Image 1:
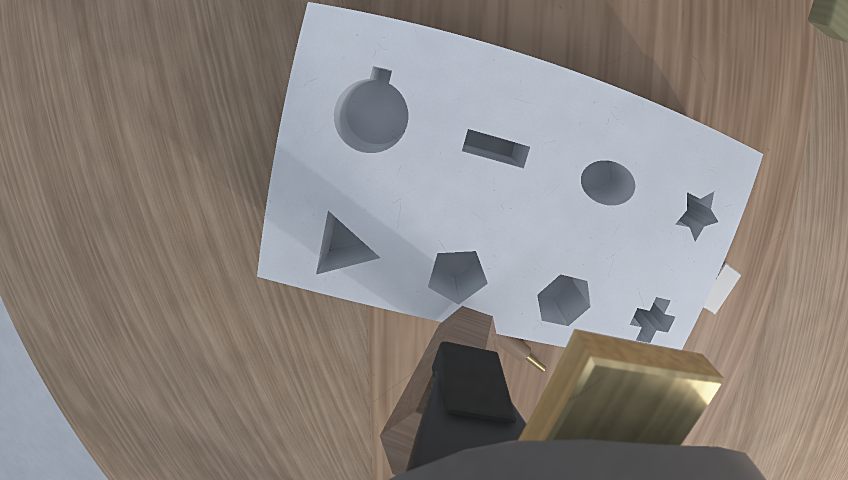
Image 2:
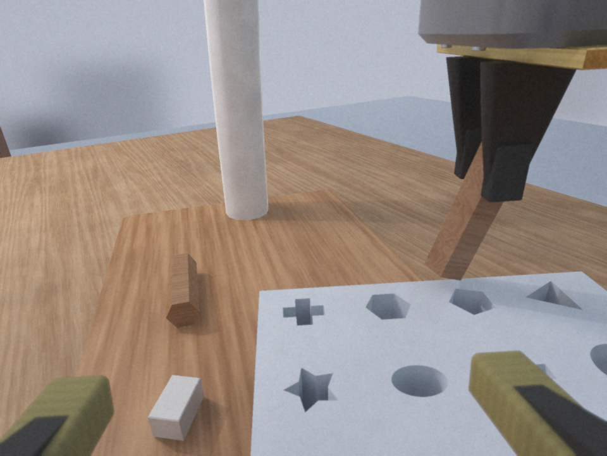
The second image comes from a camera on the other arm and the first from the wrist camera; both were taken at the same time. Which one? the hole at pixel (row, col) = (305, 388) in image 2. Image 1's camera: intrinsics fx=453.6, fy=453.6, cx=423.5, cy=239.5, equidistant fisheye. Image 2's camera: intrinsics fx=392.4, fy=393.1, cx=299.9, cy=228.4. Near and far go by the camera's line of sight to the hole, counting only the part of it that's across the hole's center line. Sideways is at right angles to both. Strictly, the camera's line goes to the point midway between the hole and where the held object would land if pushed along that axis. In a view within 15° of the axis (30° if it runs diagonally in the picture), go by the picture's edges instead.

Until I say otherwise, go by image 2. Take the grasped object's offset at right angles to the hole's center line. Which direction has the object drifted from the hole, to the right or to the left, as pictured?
It has drifted to the right.

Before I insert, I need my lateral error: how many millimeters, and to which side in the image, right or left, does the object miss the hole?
26.8 mm, right

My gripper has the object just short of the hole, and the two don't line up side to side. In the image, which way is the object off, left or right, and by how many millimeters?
Right, 26.8 mm

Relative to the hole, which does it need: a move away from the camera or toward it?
toward

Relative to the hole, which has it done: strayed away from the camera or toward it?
away

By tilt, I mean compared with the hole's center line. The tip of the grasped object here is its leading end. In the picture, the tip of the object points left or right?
left

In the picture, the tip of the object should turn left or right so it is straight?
right
